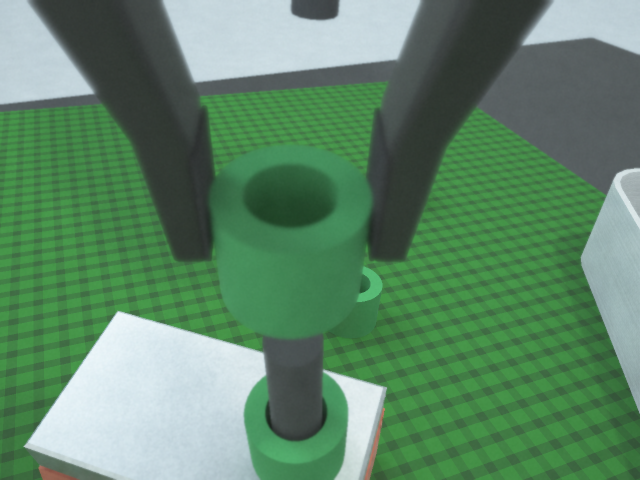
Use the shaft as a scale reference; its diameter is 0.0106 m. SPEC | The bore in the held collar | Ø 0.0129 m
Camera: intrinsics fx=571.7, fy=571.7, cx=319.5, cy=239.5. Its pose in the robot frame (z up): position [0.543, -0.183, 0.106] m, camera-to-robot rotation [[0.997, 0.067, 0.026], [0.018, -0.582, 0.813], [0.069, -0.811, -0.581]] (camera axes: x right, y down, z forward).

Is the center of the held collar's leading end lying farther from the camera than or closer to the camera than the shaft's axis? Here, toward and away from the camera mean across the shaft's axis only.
Farther
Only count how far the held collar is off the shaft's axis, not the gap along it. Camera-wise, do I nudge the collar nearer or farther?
nearer
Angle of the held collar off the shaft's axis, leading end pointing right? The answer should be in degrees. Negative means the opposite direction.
-2
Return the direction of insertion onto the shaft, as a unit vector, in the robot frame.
[0.06, 0.19, -0.98]
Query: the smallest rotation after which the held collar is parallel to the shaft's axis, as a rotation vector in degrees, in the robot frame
[1, -2, 0]
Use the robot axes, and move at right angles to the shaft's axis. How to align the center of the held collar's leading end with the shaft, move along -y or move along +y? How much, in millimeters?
-y, 1.4 mm
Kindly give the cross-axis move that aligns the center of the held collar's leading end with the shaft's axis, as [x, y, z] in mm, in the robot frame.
[0.1, -1.4, -0.3]
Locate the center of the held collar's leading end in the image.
(290, 281)
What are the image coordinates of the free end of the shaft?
(293, 340)
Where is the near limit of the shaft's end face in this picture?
(294, 367)
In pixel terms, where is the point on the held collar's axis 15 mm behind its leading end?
(291, 212)
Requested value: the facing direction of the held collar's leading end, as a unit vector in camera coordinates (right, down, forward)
[-0.04, 0.69, 0.72]
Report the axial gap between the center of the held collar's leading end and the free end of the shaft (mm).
14.1 mm
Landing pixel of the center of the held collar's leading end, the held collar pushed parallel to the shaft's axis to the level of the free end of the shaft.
(293, 333)
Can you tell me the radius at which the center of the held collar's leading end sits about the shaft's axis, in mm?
1.5 mm
